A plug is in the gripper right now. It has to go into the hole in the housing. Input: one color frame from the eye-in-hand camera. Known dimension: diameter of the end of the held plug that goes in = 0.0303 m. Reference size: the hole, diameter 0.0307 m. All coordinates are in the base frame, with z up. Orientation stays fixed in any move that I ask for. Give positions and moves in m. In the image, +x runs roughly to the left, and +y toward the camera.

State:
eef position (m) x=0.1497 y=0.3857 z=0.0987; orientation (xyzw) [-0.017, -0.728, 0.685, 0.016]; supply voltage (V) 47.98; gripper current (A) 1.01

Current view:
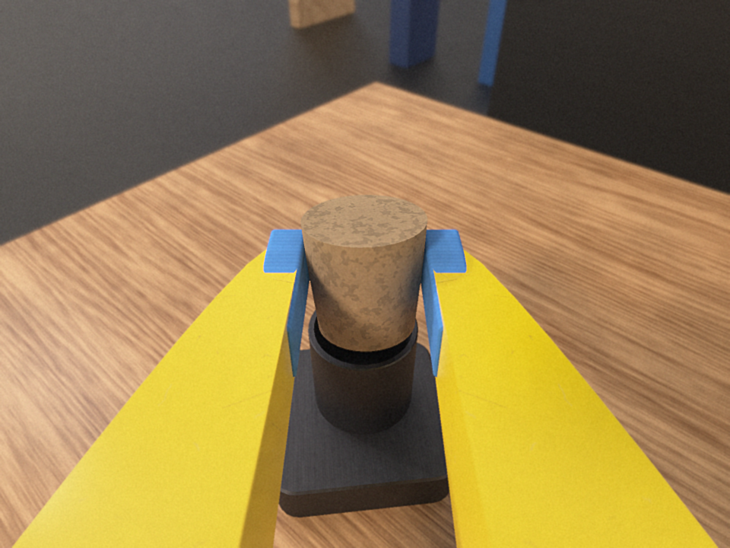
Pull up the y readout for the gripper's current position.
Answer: 0.3857
